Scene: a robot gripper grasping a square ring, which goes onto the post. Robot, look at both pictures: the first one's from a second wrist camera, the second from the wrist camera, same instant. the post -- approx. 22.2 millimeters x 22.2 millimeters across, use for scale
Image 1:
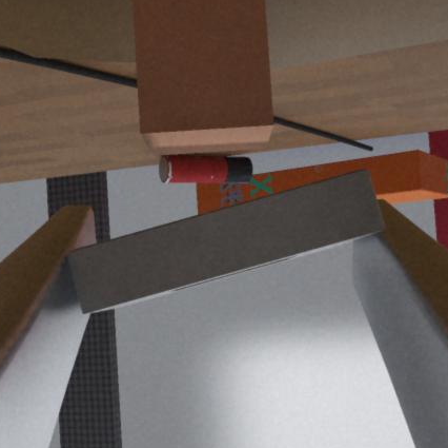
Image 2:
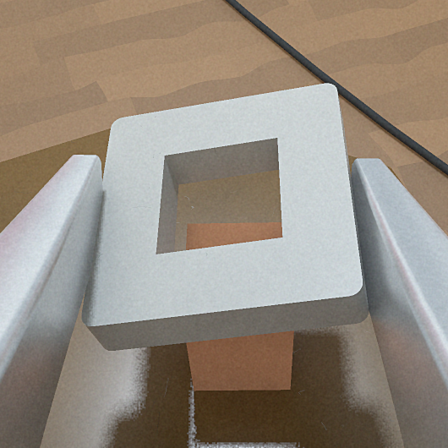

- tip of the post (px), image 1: (208, 141)
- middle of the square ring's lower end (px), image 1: (218, 222)
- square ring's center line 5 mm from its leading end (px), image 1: (225, 249)
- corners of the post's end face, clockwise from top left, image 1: (140, 133), (273, 125), (265, 148), (152, 155)
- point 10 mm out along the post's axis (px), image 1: (211, 196)
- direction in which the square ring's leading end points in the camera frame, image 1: [-0.27, -0.96, 0.06]
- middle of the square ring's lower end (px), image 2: (231, 222)
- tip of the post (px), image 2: (238, 267)
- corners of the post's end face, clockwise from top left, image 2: (187, 223), (289, 222), (295, 315), (181, 316)
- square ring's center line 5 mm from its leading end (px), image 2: (225, 208)
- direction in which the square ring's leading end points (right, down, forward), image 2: [0.23, 0.67, 0.71]
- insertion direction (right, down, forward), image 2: [0.03, 0.69, 0.72]
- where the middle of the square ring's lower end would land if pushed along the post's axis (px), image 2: (234, 264)
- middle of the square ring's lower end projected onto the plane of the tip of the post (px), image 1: (213, 142)
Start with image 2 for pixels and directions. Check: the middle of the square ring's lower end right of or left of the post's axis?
left
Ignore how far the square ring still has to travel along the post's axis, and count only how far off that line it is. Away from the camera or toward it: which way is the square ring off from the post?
away
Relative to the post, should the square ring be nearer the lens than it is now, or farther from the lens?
Nearer
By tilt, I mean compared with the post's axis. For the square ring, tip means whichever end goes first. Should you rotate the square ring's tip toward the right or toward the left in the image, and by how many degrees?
Toward the left, 12°
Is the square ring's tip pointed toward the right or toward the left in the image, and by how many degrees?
Toward the right, 12°
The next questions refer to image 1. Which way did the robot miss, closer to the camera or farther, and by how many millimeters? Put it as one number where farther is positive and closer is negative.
+0.7 mm
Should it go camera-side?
Yes.
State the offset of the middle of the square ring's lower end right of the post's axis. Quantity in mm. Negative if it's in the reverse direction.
0.9
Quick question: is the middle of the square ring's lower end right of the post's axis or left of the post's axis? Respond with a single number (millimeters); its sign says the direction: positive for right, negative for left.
0.9
